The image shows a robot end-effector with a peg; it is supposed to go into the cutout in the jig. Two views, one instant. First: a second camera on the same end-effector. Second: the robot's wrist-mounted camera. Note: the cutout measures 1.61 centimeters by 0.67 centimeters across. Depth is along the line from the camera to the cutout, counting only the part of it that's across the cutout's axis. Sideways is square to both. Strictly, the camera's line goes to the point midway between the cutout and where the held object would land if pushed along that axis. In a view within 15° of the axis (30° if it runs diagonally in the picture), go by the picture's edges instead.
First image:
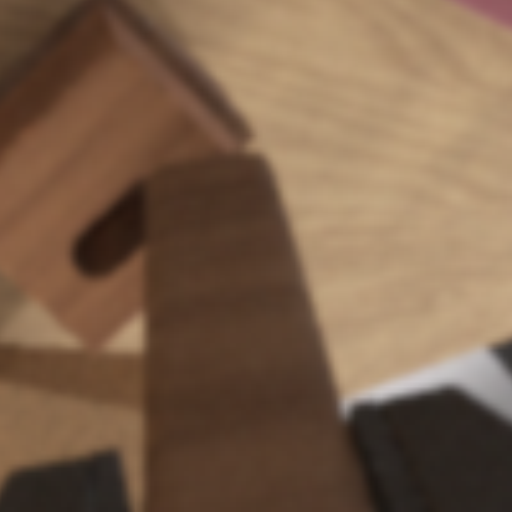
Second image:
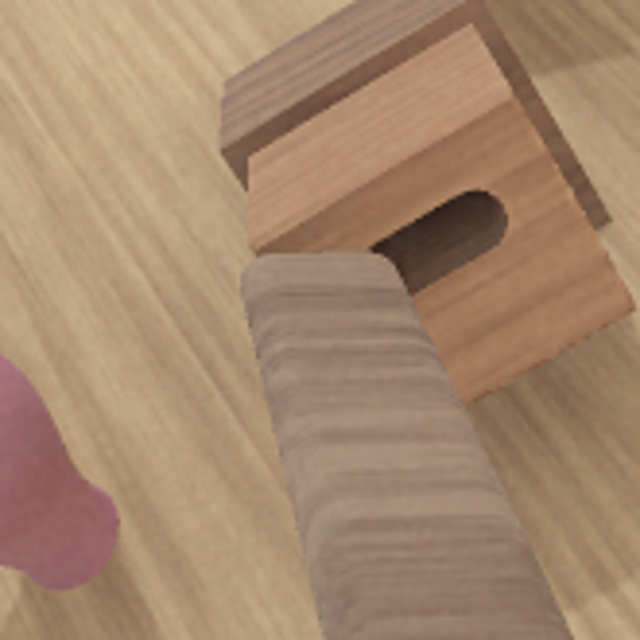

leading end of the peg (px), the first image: (209, 182)
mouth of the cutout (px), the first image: (124, 228)
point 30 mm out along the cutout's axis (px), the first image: (145, 313)
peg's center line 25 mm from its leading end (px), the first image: (219, 249)
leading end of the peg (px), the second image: (320, 283)
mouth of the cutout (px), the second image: (433, 246)
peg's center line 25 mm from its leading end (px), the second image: (356, 383)
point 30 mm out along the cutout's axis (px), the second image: (468, 364)
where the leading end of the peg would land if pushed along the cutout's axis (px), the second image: (319, 280)
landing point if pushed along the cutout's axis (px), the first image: (208, 180)
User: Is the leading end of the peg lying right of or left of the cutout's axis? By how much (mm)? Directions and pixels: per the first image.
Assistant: 11.6 mm right
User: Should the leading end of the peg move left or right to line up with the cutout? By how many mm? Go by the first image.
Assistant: 11.6 mm left
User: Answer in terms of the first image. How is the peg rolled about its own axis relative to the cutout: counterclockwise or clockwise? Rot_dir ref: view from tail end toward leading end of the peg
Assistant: clockwise
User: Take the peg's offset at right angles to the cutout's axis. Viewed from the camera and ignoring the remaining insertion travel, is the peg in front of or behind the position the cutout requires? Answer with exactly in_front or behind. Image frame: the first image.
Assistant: in_front
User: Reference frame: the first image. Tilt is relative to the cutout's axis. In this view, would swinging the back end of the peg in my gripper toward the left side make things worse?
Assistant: Yes
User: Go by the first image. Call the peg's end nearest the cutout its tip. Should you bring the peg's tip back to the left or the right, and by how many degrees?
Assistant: The left, 5°
